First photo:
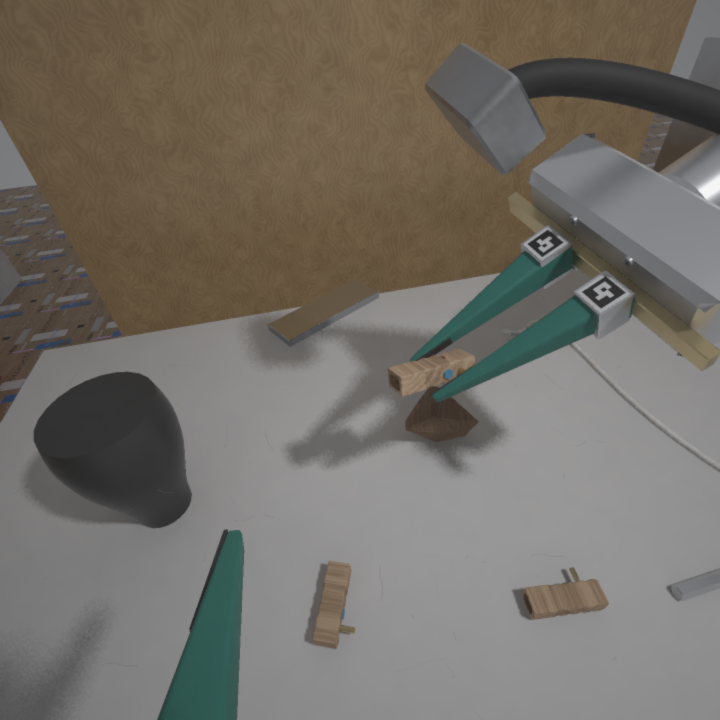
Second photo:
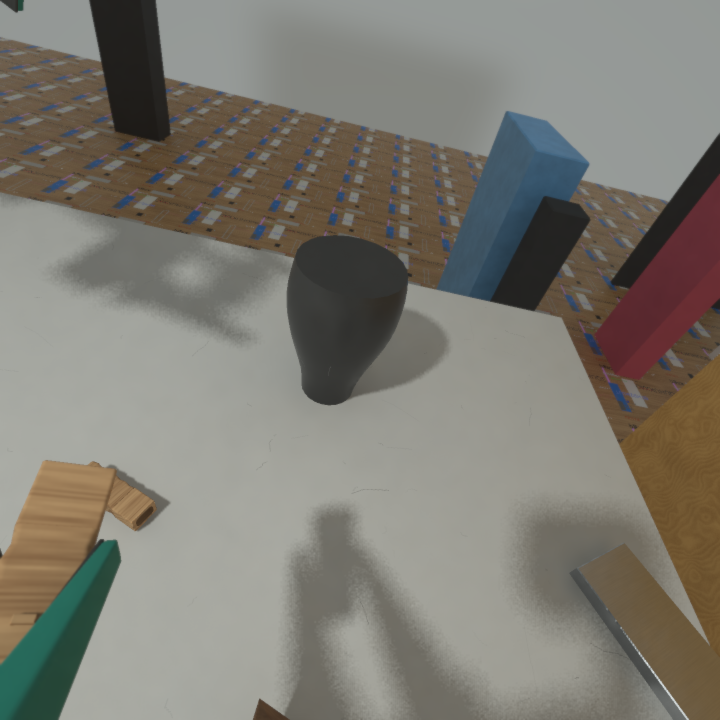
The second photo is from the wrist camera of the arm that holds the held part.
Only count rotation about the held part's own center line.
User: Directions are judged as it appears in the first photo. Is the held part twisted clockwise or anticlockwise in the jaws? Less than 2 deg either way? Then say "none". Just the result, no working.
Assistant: Anticlockwise

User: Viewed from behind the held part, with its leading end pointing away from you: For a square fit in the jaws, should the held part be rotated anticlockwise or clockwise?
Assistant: Anticlockwise

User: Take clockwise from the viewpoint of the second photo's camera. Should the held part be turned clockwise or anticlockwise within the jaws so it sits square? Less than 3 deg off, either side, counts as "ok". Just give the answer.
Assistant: Anticlockwise
